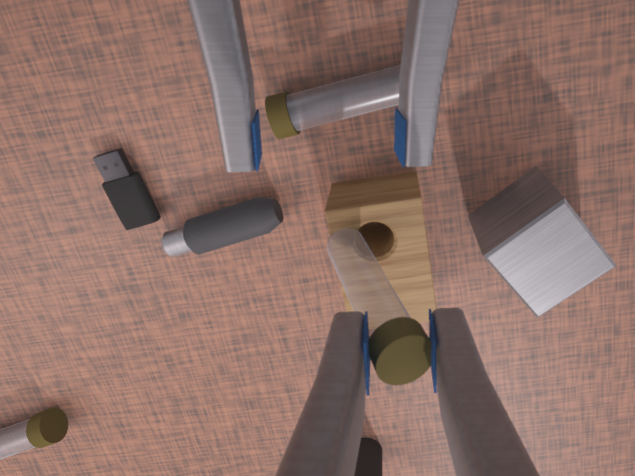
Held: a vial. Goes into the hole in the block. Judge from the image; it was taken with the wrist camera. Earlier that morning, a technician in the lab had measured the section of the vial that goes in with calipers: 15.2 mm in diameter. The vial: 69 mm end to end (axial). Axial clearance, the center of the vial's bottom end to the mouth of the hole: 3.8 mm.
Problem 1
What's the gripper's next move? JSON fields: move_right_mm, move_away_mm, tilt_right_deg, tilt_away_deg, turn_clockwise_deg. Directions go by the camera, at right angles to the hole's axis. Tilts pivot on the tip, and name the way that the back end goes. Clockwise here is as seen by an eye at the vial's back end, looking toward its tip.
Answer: {"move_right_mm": 12.0, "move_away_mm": -0.2, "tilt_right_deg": -19, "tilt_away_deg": -2, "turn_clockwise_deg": 0}
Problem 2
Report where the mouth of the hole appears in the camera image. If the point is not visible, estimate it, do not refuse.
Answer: [374, 241]
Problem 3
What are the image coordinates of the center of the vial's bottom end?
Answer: [344, 243]
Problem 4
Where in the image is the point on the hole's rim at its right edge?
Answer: [394, 242]
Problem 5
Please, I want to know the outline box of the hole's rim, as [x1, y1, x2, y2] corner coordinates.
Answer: [354, 223, 394, 258]
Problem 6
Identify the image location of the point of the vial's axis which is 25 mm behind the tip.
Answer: [362, 277]
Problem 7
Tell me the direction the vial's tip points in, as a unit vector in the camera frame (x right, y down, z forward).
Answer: [-0.32, -0.42, 0.85]
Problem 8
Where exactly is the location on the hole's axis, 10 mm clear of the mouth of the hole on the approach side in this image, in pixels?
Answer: [374, 252]
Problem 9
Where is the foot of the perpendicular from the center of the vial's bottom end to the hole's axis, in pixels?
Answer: [374, 245]
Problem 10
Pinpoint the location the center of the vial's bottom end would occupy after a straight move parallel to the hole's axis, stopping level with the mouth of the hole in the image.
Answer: [345, 239]
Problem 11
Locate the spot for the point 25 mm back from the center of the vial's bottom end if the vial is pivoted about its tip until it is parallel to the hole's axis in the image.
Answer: [339, 275]
